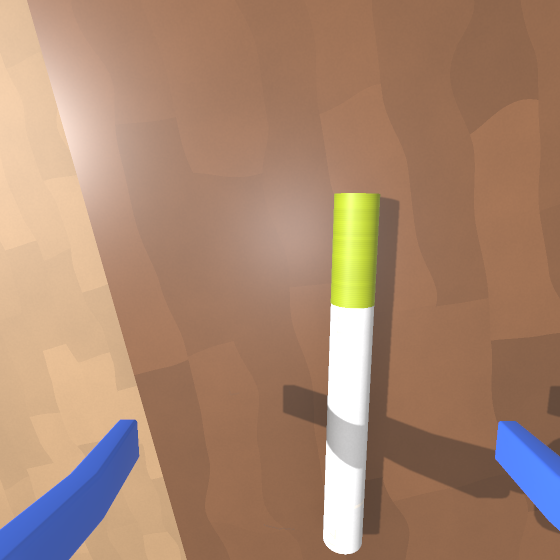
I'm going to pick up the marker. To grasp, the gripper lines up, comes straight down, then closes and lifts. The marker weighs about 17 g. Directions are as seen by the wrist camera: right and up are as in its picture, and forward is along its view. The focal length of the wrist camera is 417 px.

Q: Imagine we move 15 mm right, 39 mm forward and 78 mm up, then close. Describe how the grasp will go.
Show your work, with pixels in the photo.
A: Open fingertips: (214, 187) and (482, 187)
Their height above the table: 3 mm
Way in: clear.
The fingers overlap it by 13 mm from their tips.
Width at the pads: 15 mm
Once gripped, the pads press on it head-on.
Weight: about 17 g
Center of mass: (349, 378), 69 mm horizontally from the middle of where it's gripped
The pads can hold that.
Answer: It's held firmly, and lifts cleanly.
